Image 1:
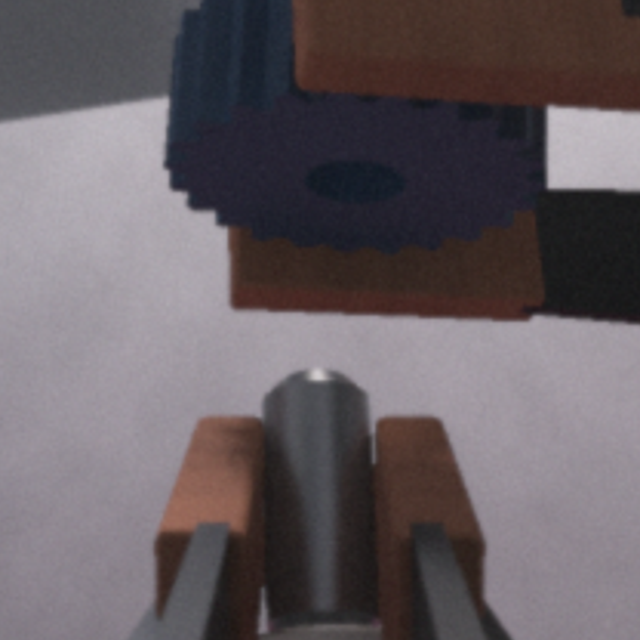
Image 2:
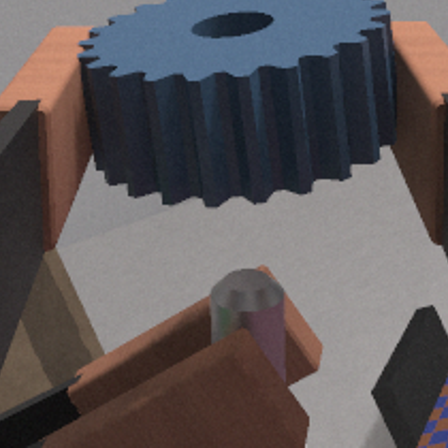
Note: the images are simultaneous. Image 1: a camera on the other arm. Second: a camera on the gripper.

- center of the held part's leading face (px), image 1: (355, 182)
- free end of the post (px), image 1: (315, 382)
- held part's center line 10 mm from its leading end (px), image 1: (358, 102)
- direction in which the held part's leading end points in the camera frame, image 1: [-0.04, 0.93, -0.36]
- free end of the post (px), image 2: (247, 280)
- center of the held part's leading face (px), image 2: (247, 134)
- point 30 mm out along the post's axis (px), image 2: (244, 83)
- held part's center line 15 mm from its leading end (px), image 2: (233, 31)
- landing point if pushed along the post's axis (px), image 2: (249, 298)
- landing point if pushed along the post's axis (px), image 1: (365, 385)
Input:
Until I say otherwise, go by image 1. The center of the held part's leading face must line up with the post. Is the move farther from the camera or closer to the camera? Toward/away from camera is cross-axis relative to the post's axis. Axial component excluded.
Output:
closer
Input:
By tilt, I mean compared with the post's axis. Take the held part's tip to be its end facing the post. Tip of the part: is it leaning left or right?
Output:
Left.
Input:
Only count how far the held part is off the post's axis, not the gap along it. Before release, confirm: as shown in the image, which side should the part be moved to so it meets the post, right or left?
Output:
Left
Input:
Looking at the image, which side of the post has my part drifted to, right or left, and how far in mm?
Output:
Right, 5.2 mm
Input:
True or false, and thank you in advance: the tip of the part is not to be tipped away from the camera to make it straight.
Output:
True
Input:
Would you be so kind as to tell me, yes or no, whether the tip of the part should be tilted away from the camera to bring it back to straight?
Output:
No
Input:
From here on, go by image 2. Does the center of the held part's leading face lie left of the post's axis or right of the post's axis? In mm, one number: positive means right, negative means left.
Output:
0.3
